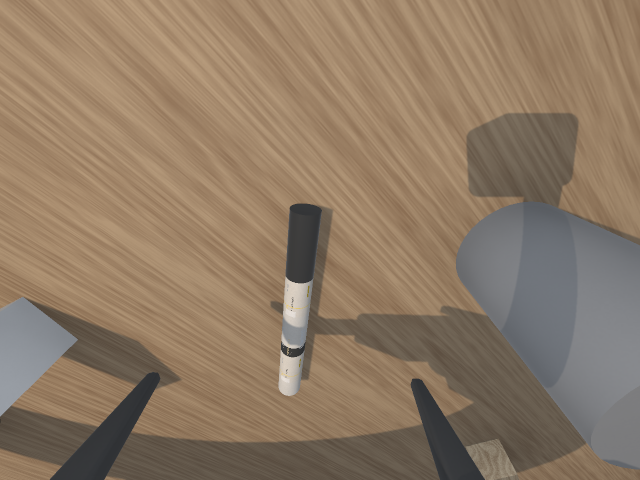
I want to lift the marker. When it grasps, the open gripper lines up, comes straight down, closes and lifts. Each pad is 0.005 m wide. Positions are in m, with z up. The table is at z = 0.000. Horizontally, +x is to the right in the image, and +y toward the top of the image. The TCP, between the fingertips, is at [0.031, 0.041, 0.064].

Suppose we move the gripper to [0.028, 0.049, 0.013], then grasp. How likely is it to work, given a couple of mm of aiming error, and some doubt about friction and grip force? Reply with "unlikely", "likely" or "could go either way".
could go either way
